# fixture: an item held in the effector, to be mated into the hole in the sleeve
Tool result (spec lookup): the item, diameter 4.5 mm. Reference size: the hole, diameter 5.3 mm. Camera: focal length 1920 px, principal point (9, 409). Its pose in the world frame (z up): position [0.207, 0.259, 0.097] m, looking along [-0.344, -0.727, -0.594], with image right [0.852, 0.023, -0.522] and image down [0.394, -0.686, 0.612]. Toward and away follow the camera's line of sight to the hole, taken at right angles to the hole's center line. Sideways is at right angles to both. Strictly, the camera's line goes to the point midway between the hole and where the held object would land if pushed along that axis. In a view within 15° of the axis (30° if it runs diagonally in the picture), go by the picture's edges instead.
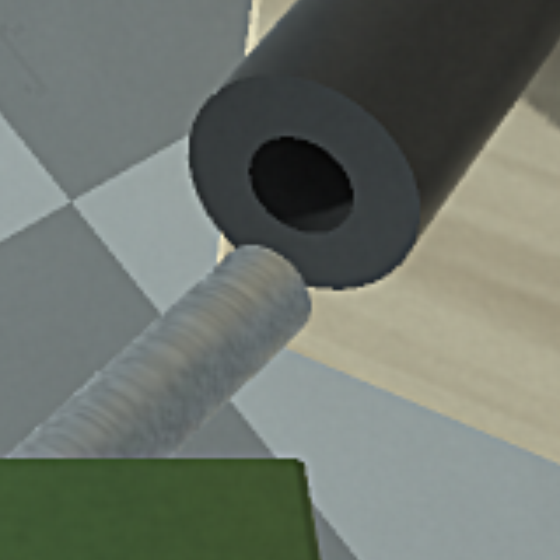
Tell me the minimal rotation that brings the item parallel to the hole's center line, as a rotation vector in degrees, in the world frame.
[0, 7, 0]
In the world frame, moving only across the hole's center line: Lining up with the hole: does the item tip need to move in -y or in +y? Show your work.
Move right ≈ -1.7 mm, along [0.93, -0.36, 0.00]
Move away from the camera ≈ 2.8 mm, along [-0.36, -0.93, 0.00]
y: -1.7 × -0.36 + 2.8 × -0.93 = -2.0 mm
=> -y
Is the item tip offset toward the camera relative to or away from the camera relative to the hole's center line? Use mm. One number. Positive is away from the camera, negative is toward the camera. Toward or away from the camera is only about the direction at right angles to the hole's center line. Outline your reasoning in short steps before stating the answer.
Leading end at (266, 290), hole at (300, 185)
Gap along the axis ≈ 9.4 mm
Pushed straight in, it lands at (357, 172)
Its miss has a component of 45.7 px toward the camera
Scale that way ≈ 16.31 px/mm
Offset = 45.7 / 16.31 = 2.8 mm
=> -2.8
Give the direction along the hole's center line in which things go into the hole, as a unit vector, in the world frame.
[0.00, 0.00, -1.00]
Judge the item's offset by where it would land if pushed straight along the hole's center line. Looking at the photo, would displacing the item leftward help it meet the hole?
Yes
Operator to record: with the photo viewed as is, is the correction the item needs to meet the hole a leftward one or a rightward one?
Leftward
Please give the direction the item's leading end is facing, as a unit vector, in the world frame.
[0.13, 0.00, -0.99]
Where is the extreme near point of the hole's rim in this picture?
(327, 151)
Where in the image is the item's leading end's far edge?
(245, 316)
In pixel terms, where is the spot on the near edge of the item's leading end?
(288, 262)
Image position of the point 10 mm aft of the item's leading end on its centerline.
(127, 421)
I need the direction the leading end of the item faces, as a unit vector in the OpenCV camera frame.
[0.63, -0.56, 0.55]
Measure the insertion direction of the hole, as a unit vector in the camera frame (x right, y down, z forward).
[0.52, -0.61, 0.59]
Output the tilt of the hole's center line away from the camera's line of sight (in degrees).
43 deg
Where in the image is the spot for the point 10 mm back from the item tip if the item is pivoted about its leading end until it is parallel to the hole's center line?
(154, 435)
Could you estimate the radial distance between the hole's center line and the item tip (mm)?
3.3 mm
